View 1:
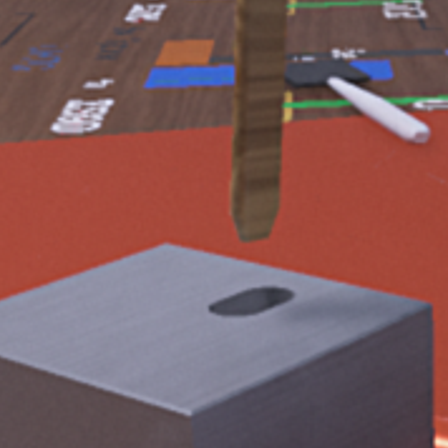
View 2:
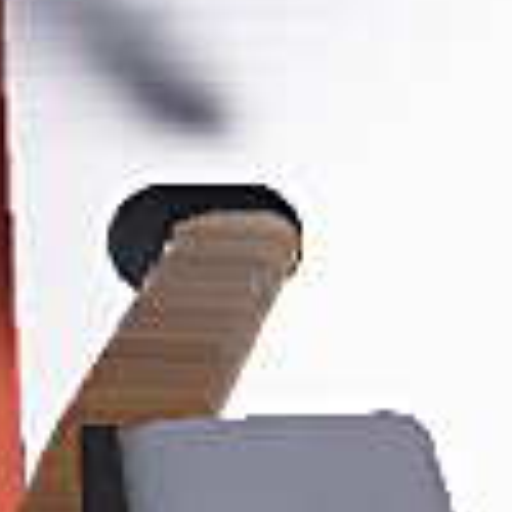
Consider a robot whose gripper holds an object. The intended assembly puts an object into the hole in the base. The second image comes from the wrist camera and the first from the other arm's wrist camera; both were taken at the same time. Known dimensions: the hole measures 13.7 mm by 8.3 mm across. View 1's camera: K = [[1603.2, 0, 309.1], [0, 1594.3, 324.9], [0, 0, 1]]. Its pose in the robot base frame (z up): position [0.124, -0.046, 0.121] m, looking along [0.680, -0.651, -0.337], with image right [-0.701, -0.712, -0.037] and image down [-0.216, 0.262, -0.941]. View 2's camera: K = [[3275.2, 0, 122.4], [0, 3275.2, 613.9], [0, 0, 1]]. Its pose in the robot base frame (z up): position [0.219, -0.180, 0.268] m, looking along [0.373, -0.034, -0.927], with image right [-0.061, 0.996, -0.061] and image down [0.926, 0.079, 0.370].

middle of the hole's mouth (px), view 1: [252, 301]
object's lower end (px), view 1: [254, 239]
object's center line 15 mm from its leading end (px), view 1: [257, 126]
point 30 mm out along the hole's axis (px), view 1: [240, 85]
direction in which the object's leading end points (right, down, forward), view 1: [-0.04, 0.96, 0.26]
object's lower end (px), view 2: [246, 225]
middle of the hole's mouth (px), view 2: [205, 241]
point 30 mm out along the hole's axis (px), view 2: [186, 373]
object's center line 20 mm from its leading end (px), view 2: [200, 309]
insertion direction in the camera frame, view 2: [0.06, -0.37, 0.93]
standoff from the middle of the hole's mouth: 10 mm
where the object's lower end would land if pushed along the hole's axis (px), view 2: [250, 185]
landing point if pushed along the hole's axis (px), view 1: [258, 312]
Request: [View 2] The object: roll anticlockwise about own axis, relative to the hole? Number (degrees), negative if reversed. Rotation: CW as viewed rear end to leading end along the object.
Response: -1
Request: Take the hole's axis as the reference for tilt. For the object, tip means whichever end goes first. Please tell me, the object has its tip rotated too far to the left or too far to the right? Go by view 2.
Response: Too far to the right.
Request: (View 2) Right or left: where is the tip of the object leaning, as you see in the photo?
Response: right
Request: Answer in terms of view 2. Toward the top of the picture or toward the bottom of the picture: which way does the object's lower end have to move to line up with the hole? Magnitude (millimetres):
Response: 4 mm down
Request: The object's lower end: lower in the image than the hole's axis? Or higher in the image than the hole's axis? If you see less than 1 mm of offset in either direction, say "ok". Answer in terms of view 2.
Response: higher
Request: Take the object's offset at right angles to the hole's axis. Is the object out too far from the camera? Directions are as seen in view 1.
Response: No
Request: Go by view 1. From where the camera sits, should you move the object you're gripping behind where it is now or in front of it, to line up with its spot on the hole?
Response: Behind
